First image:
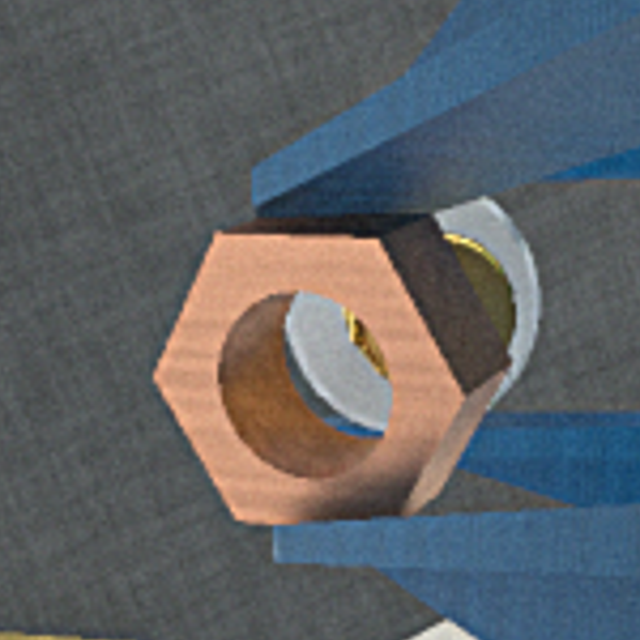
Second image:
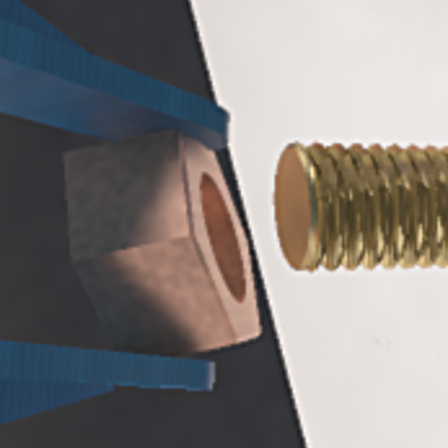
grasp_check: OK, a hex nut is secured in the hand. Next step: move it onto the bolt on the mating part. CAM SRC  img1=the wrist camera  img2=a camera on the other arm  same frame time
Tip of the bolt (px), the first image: [437, 316]
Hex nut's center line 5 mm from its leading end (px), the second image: [160, 252]
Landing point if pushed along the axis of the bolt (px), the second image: [275, 237]
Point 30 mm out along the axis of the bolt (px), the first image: [507, 343]
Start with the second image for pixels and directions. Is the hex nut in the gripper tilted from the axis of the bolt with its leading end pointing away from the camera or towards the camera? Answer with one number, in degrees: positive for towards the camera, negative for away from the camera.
25
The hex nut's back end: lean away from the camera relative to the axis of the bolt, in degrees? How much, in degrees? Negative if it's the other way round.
25
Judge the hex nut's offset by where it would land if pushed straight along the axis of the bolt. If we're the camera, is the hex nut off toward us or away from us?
away from us
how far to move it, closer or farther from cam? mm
closer, 5 mm
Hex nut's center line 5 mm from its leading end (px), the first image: [329, 372]
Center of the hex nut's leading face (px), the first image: [363, 351]
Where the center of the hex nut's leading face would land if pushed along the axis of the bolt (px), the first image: [359, 347]
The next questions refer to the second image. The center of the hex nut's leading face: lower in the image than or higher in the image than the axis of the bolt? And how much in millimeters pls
Lower, 2 mm
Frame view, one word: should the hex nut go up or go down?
up
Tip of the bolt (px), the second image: [291, 207]
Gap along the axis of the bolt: 4 mm
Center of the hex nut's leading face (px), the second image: [224, 238]
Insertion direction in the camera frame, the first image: [-0.07, -0.25, 0.97]
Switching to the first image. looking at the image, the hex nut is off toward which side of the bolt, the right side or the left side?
the left side
